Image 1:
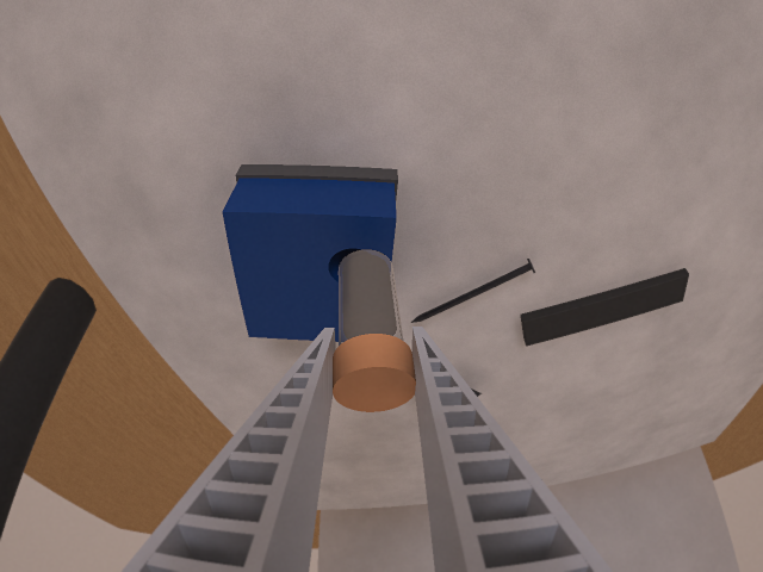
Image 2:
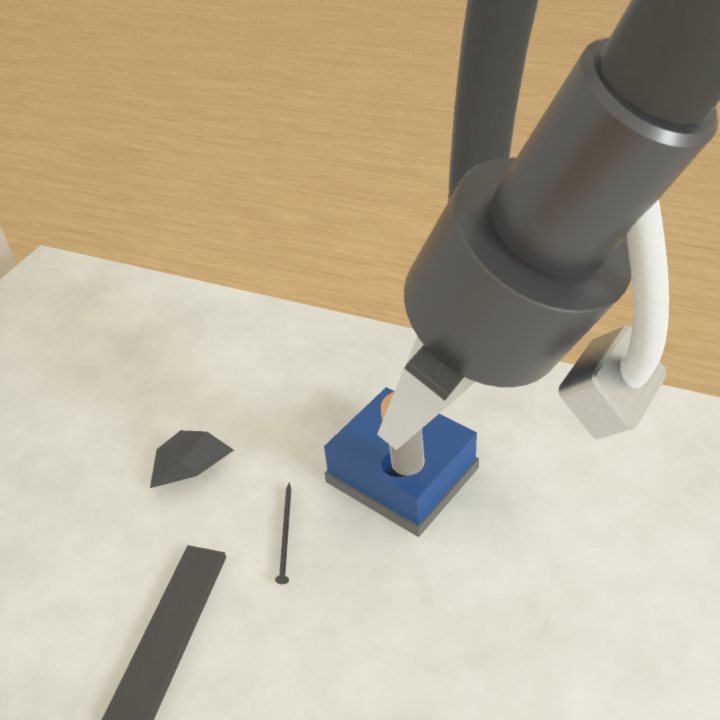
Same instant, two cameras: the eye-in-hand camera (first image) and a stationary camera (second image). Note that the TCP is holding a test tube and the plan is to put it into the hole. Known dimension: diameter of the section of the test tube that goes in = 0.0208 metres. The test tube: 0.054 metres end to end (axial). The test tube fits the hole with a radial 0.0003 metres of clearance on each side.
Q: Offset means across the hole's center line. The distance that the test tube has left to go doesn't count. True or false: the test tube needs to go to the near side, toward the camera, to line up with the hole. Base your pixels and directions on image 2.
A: False

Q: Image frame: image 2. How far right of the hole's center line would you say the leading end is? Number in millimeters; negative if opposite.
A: 6.6
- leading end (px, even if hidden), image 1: [365, 269]
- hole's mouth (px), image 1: [353, 268]
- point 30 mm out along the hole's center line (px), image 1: [350, 321]
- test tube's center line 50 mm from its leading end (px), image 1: [374, 379]
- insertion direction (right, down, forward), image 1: [-0.01, -0.69, 0.73]
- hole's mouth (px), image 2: [397, 464]
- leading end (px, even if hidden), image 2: [408, 462]
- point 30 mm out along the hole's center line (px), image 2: [396, 433]
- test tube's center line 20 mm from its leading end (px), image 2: [405, 443]
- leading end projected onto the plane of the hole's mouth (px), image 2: [408, 477]
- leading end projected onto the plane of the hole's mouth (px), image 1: [366, 246]

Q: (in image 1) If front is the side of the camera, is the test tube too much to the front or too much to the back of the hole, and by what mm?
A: Too much to the front, 12.3 mm.

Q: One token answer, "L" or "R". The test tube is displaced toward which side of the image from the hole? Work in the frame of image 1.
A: R

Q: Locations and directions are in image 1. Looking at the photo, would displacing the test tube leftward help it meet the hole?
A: Yes
